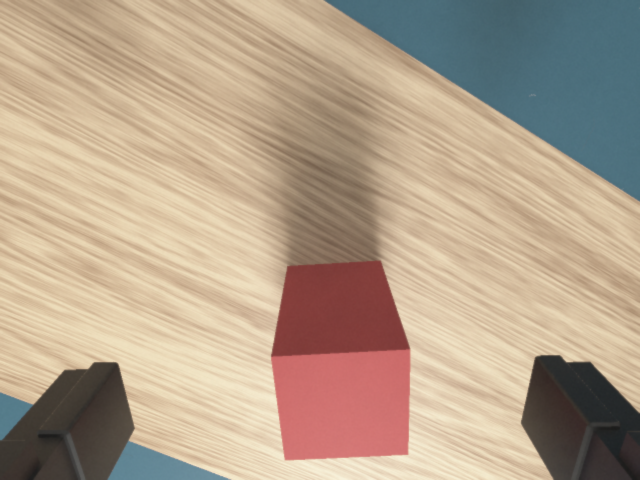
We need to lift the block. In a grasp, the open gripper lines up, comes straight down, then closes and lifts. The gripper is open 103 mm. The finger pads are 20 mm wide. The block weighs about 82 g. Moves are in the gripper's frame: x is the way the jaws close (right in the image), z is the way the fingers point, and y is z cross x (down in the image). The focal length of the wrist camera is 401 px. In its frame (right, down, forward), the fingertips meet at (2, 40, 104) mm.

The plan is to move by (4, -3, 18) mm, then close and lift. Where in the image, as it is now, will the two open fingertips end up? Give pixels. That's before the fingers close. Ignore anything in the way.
(165, 344) and (512, 338)

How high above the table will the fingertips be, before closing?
51 mm

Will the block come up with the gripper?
Yes

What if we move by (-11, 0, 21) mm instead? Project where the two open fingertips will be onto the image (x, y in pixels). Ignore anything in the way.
(122, 347) and (457, 342)
